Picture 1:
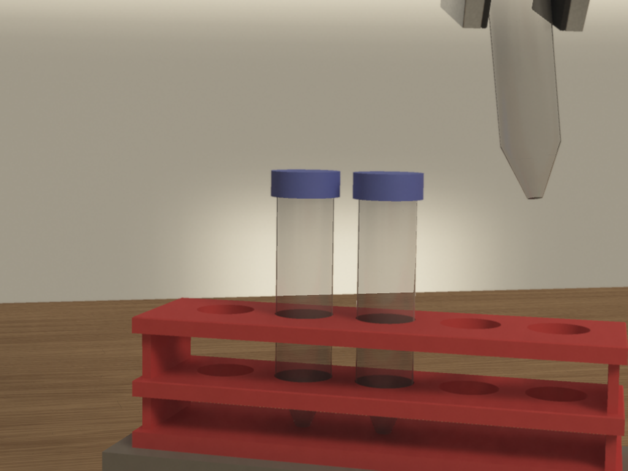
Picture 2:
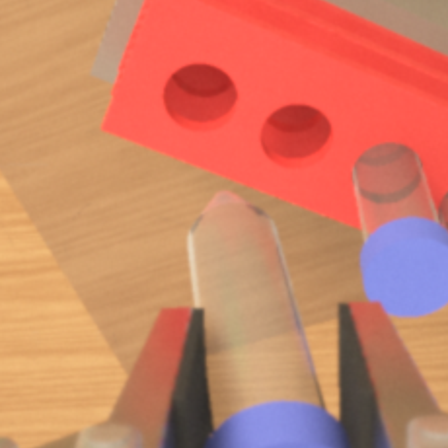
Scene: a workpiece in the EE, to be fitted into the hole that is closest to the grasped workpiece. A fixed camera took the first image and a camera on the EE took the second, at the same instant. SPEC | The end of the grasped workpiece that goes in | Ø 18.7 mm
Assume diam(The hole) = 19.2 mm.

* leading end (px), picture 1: [534, 198]
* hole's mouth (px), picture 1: [558, 328]
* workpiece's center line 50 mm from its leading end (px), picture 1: [521, 34]
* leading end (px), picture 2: [224, 199]
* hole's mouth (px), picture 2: [200, 98]
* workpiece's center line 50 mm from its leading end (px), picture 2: [253, 344]
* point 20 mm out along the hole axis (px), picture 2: [196, 135]
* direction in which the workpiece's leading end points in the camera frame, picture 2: [-0.13, -0.55, 0.82]
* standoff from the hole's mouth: 40.0 mm
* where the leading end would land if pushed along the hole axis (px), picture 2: [228, 117]
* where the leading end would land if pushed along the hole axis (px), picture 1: [530, 325]
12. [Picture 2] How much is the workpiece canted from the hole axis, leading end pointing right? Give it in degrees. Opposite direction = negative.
-7
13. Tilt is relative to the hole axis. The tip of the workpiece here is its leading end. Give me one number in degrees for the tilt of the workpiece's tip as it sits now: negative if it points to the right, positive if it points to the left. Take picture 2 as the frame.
+7°
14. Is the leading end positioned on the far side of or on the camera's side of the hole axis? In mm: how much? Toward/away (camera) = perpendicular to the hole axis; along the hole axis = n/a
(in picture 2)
far side, 4.8 mm
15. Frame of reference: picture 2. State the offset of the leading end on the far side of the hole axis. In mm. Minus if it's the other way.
4.8
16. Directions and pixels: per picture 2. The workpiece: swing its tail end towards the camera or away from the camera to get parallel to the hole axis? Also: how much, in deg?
away, 2°
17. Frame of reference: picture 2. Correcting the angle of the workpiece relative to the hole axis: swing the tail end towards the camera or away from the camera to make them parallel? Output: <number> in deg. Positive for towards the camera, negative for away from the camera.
-2
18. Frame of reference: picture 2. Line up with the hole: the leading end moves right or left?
left
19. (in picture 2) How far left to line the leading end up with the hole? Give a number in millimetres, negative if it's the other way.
7.4
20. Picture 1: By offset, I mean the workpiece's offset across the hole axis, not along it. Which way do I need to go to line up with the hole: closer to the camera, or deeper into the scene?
Closer to the camera.
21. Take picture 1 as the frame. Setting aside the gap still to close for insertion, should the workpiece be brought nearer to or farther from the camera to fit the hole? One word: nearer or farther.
nearer
